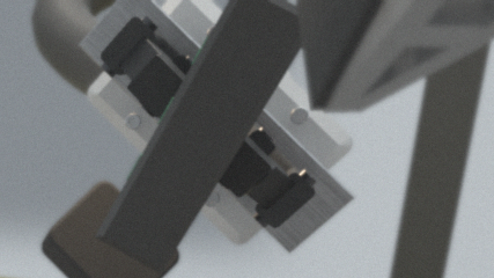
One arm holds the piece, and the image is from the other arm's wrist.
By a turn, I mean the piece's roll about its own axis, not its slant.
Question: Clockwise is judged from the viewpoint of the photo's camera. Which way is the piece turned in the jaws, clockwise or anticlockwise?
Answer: Anticlockwise

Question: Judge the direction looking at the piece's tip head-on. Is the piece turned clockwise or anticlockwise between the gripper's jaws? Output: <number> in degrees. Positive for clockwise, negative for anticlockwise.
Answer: -15

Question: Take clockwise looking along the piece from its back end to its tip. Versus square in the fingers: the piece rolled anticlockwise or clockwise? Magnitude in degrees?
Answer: 15° clockwise

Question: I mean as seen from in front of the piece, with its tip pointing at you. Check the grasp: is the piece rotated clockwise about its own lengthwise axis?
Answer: No
